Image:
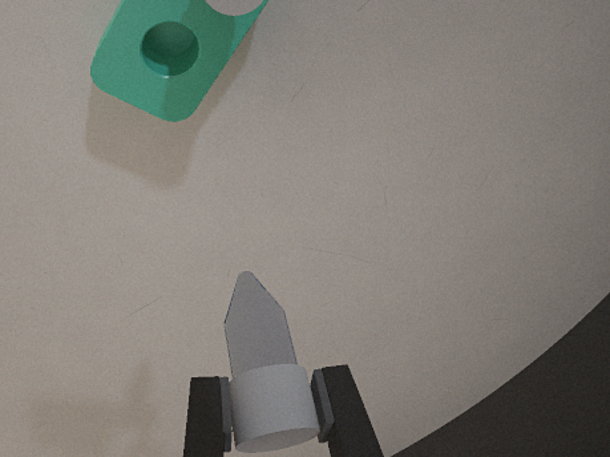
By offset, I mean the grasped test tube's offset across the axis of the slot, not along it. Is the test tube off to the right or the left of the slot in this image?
The right

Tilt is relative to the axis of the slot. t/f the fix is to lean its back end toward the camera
true

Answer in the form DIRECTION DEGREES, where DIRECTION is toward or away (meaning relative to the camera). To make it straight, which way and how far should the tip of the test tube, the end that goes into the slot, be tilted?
away 7

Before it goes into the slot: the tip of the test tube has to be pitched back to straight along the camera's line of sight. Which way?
Away from the lens

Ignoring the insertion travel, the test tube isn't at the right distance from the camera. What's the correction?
Bring it closer to the camera.
